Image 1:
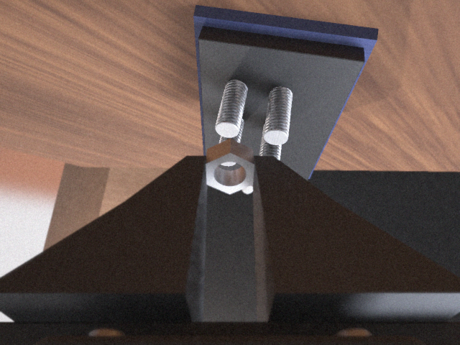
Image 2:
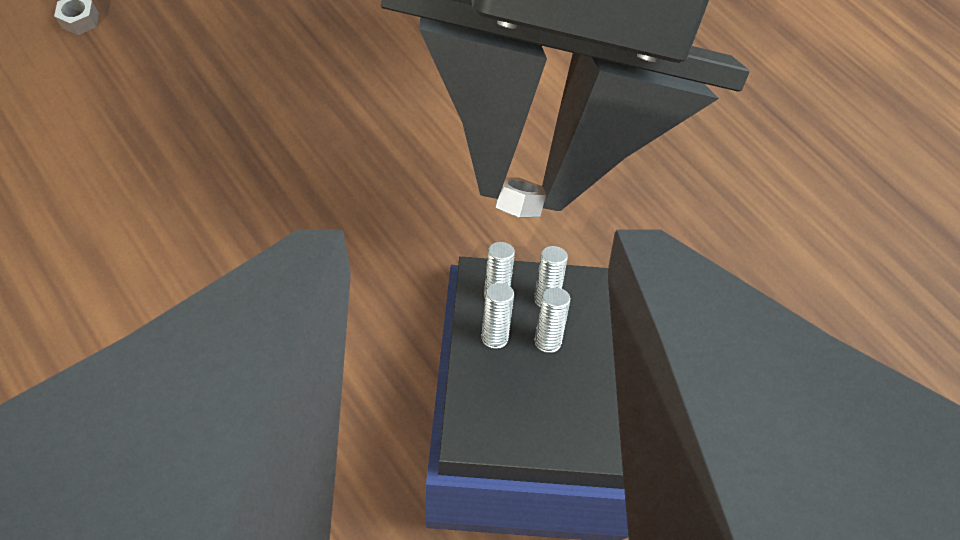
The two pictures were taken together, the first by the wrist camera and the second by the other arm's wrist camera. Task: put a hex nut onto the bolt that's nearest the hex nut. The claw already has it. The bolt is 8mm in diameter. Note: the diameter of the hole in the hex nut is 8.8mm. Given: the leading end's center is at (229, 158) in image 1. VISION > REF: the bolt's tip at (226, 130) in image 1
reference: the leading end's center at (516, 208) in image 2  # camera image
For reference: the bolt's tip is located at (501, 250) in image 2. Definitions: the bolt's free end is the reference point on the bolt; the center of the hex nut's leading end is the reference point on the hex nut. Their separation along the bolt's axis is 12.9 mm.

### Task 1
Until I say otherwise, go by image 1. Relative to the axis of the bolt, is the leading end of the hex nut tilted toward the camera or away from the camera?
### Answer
Away

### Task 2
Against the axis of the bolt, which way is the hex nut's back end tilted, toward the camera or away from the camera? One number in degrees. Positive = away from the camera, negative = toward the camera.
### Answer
-19.0

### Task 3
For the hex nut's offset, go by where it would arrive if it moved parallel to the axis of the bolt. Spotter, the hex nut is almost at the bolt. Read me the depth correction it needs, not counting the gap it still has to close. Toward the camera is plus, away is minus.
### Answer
-4.0 mm

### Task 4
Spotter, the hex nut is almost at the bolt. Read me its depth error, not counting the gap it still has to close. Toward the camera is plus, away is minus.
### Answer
+4.0 mm
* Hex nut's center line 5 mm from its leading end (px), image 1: (229, 170)
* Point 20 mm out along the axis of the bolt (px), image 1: (214, 184)
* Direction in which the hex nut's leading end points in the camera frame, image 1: [0.00, -0.66, 0.75]
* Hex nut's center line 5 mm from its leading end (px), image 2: (520, 192)
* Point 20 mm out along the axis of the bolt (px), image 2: (507, 195)
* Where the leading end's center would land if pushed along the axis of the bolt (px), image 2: (512, 242)
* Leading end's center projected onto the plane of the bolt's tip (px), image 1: (237, 124)

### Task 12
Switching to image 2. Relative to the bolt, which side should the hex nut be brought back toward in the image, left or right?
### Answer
Left

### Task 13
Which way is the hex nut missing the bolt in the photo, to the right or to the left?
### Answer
It's missing it to the right.
